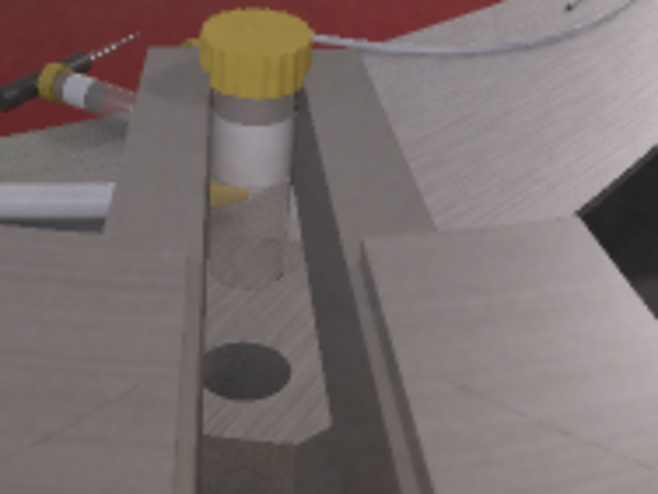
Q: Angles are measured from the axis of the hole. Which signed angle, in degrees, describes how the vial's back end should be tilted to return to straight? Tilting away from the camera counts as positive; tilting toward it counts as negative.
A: +6°
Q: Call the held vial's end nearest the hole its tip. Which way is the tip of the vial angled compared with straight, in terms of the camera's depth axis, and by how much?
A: Away from the camera, 6°
